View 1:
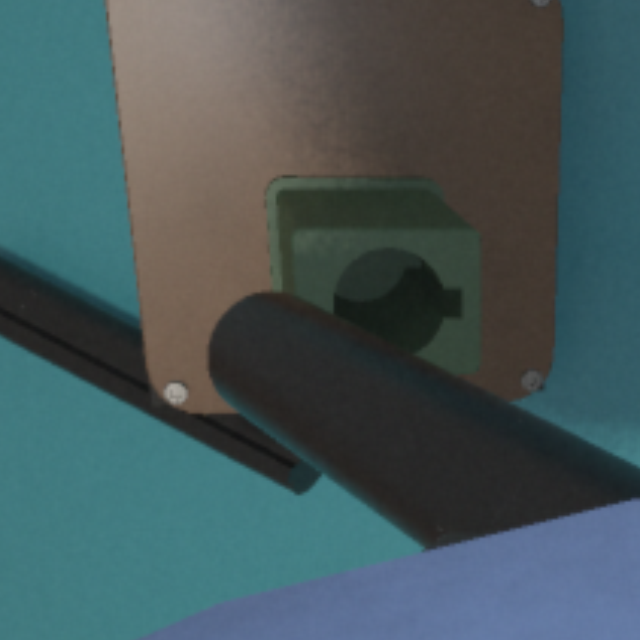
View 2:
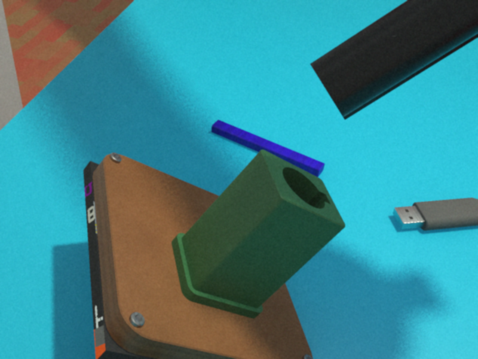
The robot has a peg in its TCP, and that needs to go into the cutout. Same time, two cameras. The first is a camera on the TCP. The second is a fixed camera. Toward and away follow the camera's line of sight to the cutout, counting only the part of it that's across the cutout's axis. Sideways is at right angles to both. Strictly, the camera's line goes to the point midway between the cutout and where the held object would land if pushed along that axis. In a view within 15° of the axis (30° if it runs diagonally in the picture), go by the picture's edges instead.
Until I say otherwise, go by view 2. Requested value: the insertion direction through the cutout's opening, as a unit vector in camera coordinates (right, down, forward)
[-0.61, 0.67, 0.41]
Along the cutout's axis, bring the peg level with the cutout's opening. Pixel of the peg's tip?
[258, 165]
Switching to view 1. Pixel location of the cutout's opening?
[390, 304]
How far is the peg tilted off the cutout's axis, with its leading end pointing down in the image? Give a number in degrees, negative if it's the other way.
-1
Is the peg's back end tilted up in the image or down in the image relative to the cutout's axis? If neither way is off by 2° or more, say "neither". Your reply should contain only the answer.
neither
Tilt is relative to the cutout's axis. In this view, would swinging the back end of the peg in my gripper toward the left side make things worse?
No
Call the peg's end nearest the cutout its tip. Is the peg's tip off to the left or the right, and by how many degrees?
The left, 19°
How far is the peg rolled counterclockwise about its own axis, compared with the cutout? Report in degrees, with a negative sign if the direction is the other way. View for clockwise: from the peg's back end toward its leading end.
2
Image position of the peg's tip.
[271, 356]
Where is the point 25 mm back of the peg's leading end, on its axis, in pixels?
[345, 401]
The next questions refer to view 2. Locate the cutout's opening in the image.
[303, 187]
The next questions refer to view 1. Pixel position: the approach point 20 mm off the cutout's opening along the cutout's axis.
[406, 331]
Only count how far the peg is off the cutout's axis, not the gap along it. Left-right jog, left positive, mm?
-21.6 mm
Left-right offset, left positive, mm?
21.6 mm
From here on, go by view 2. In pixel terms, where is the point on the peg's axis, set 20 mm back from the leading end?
[384, 53]
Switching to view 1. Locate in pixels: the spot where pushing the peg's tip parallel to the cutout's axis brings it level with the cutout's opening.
[261, 306]
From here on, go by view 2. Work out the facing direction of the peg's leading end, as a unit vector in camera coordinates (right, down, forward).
[-0.83, 0.52, 0.21]
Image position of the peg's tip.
[326, 90]
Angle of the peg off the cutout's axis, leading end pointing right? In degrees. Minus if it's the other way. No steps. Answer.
-15
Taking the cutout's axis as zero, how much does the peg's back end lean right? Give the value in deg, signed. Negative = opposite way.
15
